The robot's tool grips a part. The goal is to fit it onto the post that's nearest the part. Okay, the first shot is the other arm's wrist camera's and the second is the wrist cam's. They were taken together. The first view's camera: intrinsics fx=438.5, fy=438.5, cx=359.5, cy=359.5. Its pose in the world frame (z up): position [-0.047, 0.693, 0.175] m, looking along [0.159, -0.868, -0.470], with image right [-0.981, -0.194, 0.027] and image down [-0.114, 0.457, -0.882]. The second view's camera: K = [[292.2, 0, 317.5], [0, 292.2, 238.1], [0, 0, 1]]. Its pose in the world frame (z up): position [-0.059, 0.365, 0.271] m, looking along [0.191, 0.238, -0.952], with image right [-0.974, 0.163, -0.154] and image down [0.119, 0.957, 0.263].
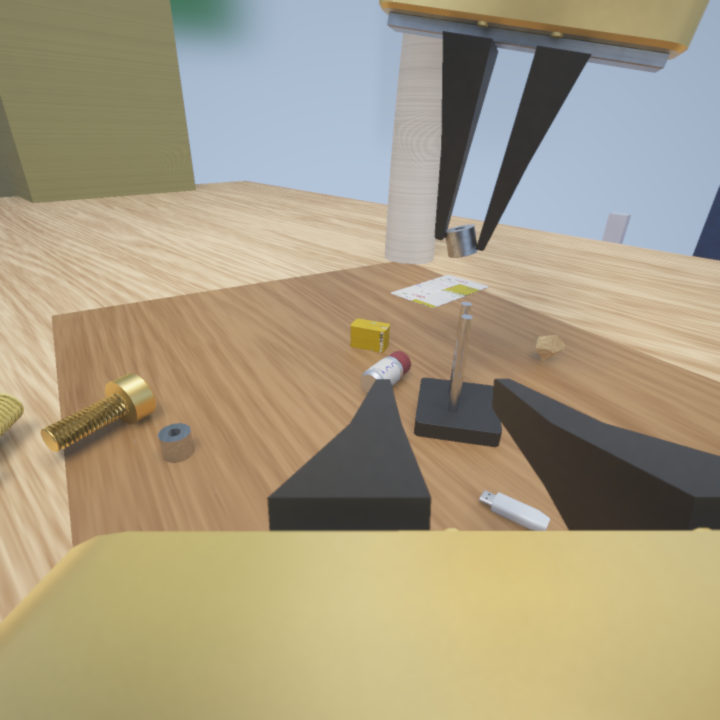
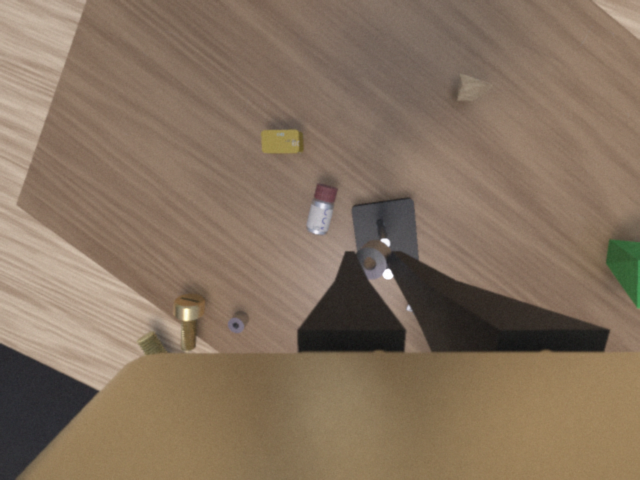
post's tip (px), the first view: [466, 303]
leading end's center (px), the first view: [463, 253]
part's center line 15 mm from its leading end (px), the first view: [459, 229]
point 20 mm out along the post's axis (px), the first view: [471, 273]
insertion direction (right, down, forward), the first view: [-0.03, 0.88, 0.47]
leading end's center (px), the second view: [376, 254]
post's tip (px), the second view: [384, 243]
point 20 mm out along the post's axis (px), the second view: [386, 252]
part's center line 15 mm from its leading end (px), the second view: [369, 263]
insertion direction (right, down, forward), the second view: [0.15, -0.26, 0.95]
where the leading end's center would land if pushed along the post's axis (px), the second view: [374, 240]
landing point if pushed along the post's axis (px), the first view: [456, 301]

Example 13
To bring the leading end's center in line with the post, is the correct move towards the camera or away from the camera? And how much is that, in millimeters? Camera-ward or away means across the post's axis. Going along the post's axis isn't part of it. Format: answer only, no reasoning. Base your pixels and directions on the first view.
towards, 3 mm

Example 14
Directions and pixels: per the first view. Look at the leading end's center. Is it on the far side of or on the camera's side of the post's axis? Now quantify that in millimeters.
far side, 3 mm

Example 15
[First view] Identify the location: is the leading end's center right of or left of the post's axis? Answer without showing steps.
left

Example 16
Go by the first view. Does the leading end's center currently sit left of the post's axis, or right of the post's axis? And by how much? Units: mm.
left, 6 mm

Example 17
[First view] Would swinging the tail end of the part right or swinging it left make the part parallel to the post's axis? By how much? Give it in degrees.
right, 16 degrees

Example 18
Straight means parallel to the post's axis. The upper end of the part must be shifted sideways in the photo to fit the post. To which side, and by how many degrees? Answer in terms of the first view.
Right, 16°

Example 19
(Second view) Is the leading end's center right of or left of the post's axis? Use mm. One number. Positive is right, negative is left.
-6

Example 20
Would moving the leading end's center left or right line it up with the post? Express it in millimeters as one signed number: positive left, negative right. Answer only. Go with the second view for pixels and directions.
-6
